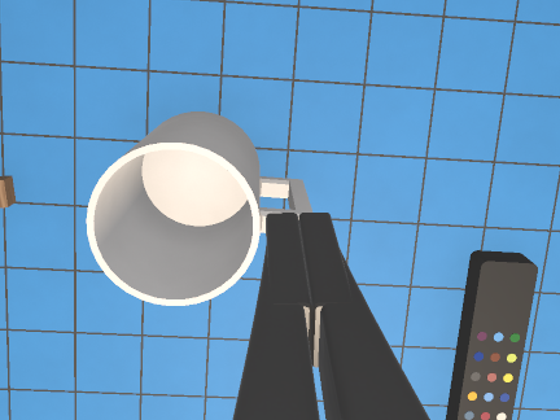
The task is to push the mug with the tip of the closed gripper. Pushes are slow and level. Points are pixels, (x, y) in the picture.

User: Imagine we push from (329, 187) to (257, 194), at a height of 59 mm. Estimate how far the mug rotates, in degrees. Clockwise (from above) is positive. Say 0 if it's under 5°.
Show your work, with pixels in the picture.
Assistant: In the picture, it goes mostly left.
The center of mass is at (200, 190). Projected to the push's height, it's at (196, 201).
The push's line passes through the center of mass.
Pushing left, through the center of mass, slides it with almost no turn.
Answer: 0
